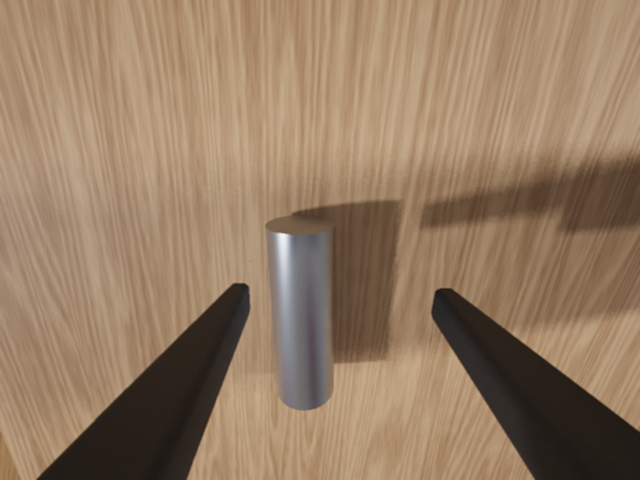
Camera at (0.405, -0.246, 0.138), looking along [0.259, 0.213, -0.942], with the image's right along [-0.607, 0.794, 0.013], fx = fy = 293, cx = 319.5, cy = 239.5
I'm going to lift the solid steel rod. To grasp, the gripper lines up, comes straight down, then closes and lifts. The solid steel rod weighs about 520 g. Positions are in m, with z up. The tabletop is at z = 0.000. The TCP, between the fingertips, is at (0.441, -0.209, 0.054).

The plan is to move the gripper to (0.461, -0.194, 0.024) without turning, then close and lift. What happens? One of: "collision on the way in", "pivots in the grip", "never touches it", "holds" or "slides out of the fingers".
slides out of the fingers

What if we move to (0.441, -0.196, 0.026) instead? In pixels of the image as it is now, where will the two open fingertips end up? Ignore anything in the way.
(290, 280) and (430, 283)

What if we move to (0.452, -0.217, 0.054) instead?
(209, 309) and (390, 313)
